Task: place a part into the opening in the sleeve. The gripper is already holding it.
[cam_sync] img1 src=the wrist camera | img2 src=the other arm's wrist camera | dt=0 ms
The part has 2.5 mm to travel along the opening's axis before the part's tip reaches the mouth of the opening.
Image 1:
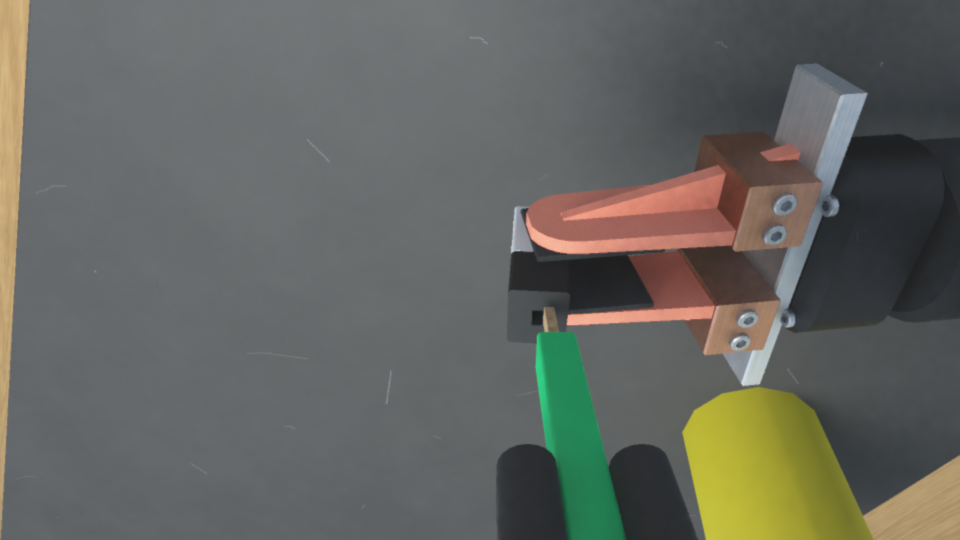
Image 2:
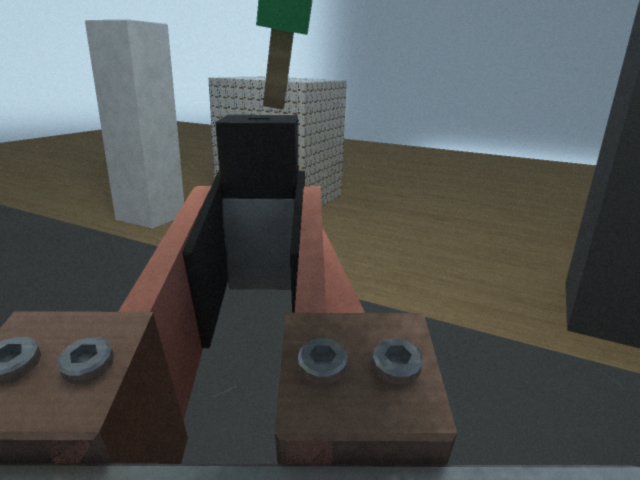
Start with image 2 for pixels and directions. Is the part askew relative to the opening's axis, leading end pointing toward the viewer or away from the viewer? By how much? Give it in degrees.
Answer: 6° away
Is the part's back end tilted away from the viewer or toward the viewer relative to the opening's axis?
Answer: toward
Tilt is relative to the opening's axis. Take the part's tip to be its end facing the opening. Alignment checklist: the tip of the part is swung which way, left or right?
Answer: left
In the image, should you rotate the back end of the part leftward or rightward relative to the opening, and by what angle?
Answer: Leftward, 9°
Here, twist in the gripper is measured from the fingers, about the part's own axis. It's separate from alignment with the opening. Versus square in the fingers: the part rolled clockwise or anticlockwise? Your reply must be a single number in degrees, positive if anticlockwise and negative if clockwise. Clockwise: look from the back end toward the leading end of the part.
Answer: 0
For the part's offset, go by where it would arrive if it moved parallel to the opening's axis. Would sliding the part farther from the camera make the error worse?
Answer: No
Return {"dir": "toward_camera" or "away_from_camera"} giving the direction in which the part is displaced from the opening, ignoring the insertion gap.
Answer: {"dir": "toward_camera"}
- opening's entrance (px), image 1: [537, 318]
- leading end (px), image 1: [548, 314]
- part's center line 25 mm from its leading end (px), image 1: [562, 386]
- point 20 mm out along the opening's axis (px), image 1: [536, 384]
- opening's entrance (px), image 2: [259, 118]
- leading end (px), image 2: [273, 107]
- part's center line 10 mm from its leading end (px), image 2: [280, 52]
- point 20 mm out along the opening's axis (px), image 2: [254, 7]
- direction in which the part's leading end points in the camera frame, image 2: [-0.17, 0.88, 0.45]
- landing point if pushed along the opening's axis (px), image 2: [274, 120]
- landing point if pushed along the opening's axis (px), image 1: [548, 307]
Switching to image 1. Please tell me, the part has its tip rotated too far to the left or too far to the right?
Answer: Too far to the left.
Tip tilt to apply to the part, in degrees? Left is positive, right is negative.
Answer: -5°
